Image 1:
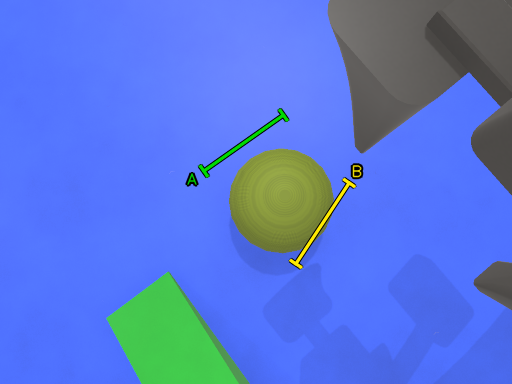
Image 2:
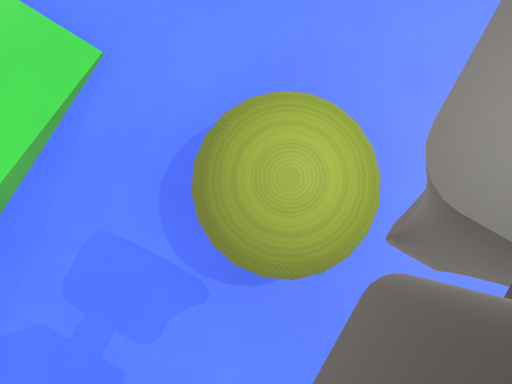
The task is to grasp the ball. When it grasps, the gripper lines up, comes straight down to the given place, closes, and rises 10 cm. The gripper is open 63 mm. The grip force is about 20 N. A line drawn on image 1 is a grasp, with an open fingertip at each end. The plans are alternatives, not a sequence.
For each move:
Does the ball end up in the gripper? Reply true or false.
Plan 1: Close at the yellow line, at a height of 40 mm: false
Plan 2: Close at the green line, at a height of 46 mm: false
